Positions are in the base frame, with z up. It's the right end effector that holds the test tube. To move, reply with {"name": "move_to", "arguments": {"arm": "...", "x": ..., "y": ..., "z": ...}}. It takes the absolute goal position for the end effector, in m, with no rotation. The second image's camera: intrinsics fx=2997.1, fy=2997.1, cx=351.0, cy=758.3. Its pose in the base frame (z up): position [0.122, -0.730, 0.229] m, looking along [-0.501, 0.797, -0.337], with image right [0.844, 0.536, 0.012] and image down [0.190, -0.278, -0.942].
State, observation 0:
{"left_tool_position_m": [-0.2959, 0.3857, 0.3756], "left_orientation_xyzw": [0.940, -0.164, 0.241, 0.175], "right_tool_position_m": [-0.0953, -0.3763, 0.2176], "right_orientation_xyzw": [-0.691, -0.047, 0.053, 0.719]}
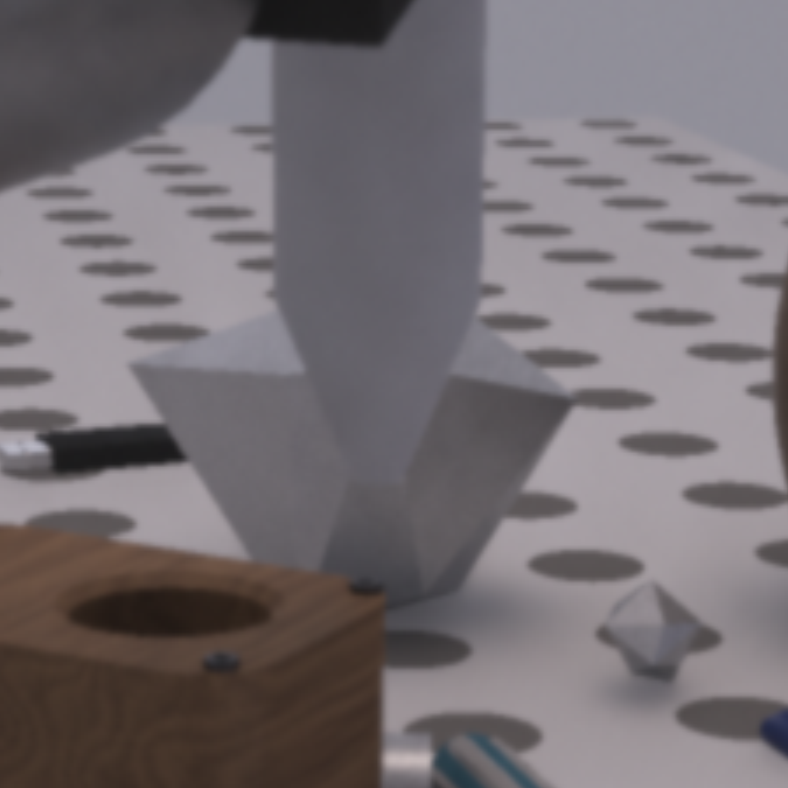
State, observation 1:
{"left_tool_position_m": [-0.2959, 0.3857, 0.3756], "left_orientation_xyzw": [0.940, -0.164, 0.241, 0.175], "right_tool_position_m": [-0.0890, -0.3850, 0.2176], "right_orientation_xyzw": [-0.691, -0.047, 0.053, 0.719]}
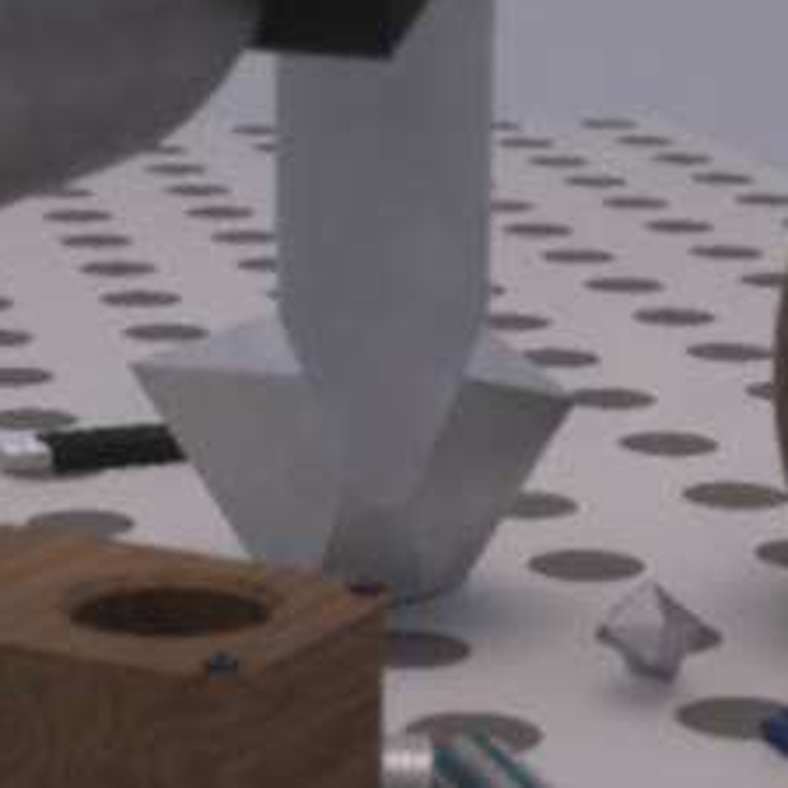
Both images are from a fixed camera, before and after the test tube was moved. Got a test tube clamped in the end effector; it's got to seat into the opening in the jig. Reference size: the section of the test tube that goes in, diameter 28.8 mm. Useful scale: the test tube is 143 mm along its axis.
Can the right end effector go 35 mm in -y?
{"name": "move_to", "arguments": {"arm": "right", "x": -0.0890, "y": -0.4200, "z": 0.2176}}
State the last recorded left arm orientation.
[0.940, -0.164, 0.241, 0.175]
